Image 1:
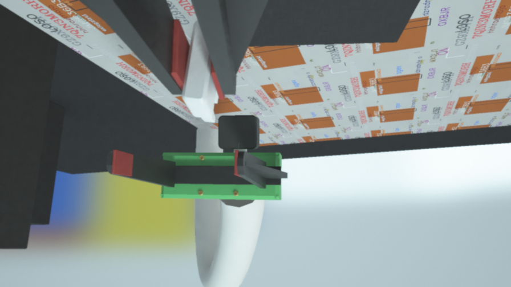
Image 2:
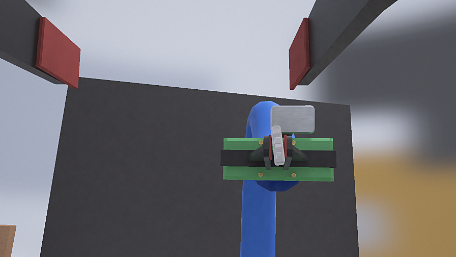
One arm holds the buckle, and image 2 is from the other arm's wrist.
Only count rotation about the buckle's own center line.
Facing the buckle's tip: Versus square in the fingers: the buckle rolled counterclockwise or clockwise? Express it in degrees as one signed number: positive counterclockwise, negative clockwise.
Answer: 7
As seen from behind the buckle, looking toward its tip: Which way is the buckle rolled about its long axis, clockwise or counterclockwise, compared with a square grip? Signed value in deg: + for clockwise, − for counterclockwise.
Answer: 7
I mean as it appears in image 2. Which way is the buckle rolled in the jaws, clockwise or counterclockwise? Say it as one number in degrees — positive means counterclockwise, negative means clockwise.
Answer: 7
